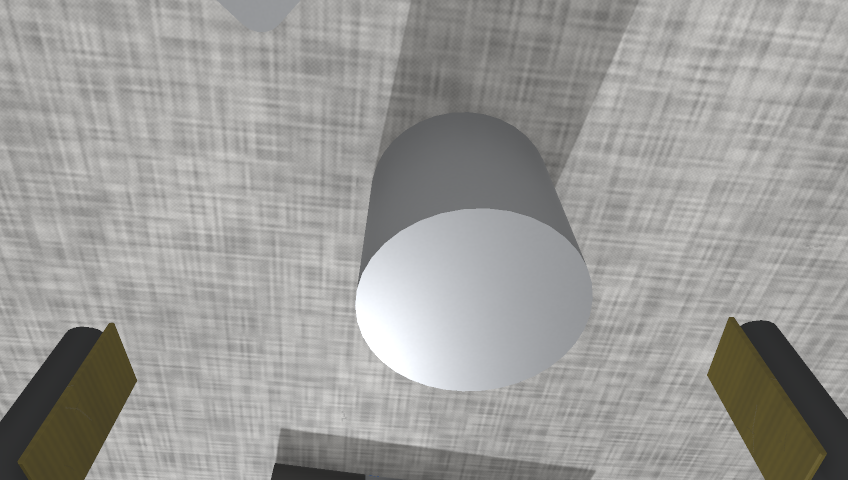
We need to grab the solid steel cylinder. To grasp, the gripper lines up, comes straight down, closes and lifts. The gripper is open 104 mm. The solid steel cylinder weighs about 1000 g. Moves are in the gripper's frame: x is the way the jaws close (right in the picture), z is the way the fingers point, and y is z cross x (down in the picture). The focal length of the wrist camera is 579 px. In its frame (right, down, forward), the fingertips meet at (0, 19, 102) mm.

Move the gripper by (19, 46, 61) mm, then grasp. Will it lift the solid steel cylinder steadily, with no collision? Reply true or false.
false

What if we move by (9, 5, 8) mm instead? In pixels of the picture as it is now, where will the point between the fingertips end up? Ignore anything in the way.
(469, 338)

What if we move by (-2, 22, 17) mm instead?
(414, 369)
